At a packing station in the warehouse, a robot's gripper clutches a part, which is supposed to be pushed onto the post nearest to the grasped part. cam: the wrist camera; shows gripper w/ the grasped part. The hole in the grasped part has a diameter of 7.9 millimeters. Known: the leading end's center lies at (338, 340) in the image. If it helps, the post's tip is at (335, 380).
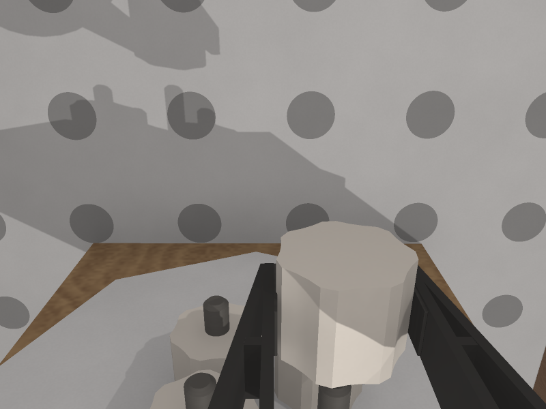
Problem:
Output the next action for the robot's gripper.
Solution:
It's lined up and straight, so guide it straight on.
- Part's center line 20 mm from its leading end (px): (344, 263)
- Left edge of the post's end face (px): (324, 379)
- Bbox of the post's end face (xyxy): [324, 372, 346, 388]
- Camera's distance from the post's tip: 11.4 cm
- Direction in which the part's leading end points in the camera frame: [0.00, 0.92, 0.40]
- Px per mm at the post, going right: 4.3
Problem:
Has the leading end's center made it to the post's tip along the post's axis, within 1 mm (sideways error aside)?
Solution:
No
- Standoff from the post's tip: 11.7 mm
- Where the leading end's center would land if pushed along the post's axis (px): (335, 380)
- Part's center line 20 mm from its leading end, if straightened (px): (344, 263)
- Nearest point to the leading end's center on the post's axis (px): (338, 340)
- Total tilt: 0°
